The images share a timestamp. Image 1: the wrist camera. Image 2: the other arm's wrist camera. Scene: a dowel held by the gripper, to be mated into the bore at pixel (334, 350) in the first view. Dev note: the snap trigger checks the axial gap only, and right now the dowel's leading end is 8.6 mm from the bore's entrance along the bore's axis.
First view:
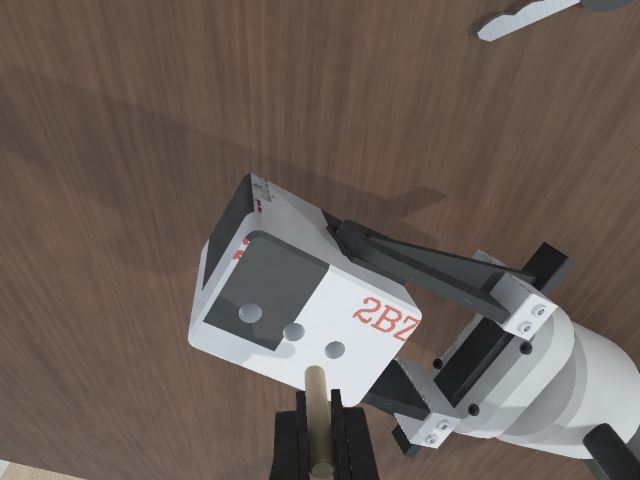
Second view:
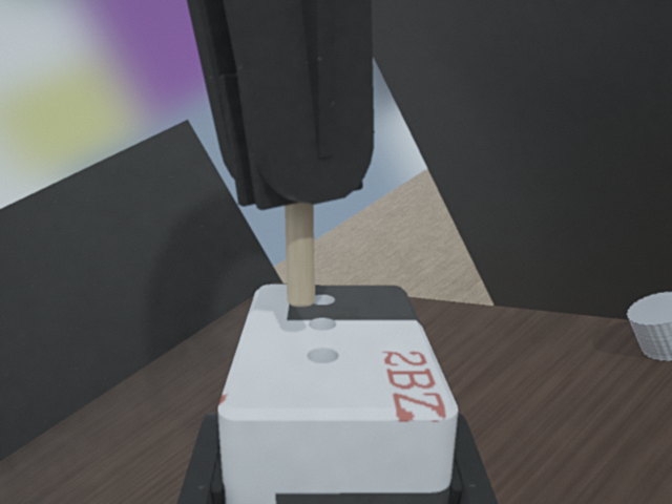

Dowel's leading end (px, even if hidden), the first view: (314, 372)
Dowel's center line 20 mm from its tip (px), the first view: (318, 423)
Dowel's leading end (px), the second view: (301, 303)
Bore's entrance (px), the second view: (322, 355)
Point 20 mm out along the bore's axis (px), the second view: (323, 258)
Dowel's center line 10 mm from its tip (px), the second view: (300, 254)
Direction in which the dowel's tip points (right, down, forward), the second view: [0.01, 0.98, 0.21]
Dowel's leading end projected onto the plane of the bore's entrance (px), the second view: (301, 341)
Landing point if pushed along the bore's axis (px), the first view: (310, 354)
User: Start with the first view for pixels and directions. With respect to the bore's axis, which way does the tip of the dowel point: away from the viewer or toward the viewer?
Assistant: Away
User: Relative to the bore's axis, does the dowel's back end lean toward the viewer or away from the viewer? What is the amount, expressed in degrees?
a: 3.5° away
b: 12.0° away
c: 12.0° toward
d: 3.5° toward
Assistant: d
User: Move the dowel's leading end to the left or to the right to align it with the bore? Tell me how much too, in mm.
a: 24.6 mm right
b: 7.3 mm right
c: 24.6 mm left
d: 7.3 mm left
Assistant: b
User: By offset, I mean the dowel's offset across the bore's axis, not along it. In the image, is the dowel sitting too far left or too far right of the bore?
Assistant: Left
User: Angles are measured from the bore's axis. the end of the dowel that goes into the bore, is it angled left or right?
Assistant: right
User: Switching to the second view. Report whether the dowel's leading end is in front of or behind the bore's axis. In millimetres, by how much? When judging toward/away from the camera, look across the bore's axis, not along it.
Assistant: 6.0 mm behind
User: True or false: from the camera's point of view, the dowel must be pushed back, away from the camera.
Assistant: False
